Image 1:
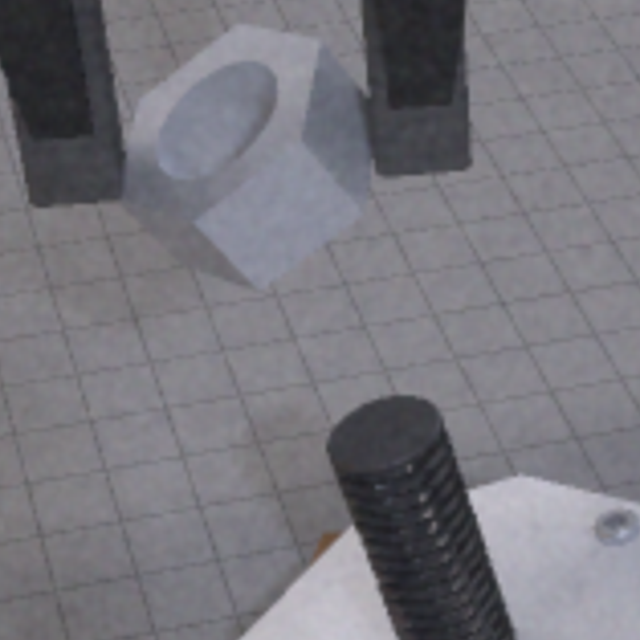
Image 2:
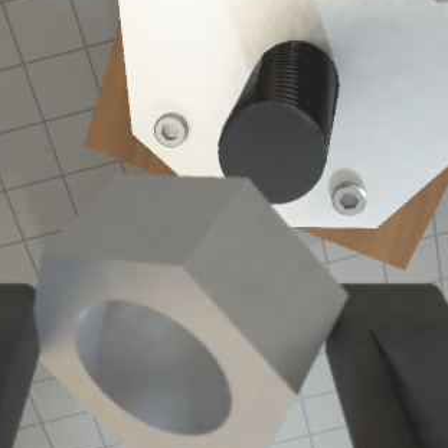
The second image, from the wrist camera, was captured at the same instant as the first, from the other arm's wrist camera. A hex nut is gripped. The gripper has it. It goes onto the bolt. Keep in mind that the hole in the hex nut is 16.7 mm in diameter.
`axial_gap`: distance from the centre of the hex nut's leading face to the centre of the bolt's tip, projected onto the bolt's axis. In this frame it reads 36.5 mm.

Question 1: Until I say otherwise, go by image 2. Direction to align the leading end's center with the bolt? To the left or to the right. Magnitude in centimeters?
0.15 cm right
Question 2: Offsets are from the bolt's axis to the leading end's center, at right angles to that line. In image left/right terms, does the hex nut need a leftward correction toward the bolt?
No
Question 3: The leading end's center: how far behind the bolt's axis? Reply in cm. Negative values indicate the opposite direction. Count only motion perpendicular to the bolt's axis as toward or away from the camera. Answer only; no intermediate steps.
0.09
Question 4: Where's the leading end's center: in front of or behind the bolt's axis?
Behind
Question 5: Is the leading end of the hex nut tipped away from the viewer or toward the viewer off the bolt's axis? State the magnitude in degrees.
18 degrees toward
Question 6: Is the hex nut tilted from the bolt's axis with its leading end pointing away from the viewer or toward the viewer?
Toward
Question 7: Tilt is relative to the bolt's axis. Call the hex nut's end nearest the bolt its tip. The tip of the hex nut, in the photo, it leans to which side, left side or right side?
right
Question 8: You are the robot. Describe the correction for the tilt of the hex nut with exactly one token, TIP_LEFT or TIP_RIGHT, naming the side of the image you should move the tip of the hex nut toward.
TIP_LEFT
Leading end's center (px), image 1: [281, 192]
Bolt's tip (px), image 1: [382, 430]
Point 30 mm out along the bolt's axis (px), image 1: [312, 232]
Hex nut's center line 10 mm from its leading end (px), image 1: [234, 139]
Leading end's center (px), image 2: [213, 278]
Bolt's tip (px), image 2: [270, 155]
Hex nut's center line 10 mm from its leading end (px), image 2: [168, 344]
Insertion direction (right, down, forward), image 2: [0.21, -0.38, 0.90]
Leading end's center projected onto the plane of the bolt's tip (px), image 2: [258, 157]
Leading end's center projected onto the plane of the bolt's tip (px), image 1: [370, 435]
